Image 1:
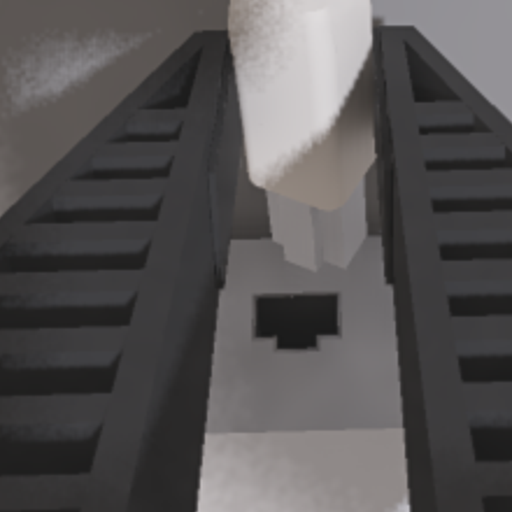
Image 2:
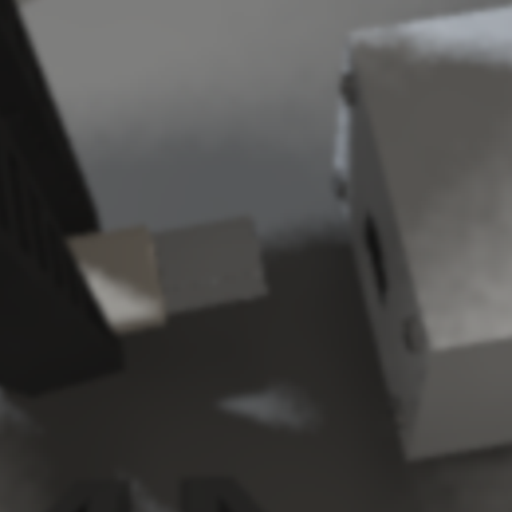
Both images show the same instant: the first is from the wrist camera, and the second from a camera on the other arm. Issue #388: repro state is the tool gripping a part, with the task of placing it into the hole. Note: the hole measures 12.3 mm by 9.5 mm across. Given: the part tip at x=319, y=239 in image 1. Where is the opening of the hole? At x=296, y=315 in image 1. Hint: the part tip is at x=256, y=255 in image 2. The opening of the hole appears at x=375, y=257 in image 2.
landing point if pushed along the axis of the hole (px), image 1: x=323, y=311
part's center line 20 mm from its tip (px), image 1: x=311, y=140
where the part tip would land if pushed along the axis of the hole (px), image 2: x=369, y=237

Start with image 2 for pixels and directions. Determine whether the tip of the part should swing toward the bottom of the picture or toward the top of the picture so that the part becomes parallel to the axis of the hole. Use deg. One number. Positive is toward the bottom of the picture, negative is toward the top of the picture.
1

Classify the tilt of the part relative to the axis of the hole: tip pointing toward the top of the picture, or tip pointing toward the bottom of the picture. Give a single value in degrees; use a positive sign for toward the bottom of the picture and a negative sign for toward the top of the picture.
-1
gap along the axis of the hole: 16.8 mm
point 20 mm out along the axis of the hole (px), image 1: x=290, y=228
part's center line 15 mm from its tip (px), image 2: x=155, y=275

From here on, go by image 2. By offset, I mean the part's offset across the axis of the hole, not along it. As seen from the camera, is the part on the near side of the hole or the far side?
far

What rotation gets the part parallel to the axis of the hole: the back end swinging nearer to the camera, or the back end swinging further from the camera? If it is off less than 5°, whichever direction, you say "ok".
ok

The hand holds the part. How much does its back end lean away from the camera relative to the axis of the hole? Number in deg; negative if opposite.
-1

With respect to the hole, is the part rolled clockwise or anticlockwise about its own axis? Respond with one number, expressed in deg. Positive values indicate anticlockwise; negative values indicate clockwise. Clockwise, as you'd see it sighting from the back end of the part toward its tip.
-29
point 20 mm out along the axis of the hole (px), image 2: x=240, y=280
